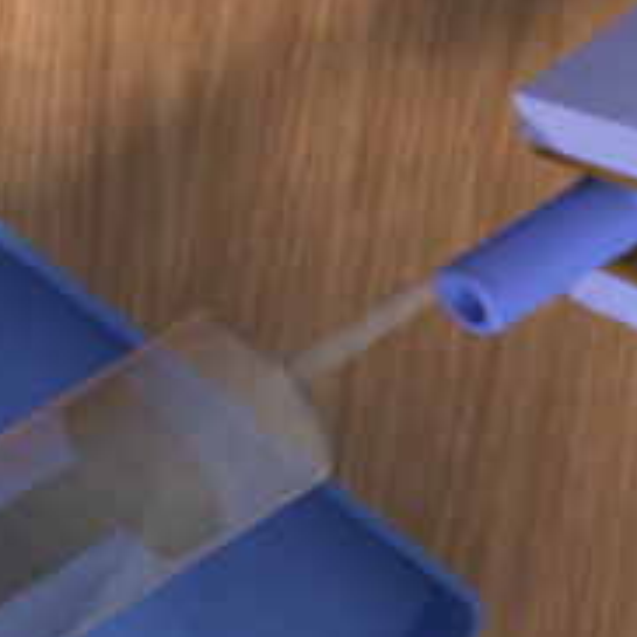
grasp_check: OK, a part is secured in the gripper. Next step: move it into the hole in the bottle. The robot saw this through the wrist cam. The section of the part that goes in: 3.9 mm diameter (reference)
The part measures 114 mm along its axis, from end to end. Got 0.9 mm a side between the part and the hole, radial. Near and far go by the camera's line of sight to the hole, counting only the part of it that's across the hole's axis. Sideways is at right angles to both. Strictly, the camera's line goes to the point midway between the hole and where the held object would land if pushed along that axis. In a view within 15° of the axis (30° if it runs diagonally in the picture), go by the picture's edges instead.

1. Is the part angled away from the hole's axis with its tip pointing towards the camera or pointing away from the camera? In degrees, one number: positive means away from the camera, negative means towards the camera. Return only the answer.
0
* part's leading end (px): (425, 288)
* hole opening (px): (464, 302)
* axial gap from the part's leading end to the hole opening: 2.7 mm
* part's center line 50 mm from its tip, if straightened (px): (42, 529)
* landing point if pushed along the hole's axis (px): (445, 275)
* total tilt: 0°
